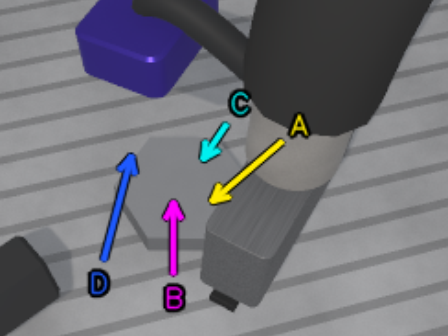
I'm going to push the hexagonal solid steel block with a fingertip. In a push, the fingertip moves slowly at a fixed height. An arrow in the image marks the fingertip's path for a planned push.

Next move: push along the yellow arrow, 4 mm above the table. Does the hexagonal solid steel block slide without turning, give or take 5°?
No.
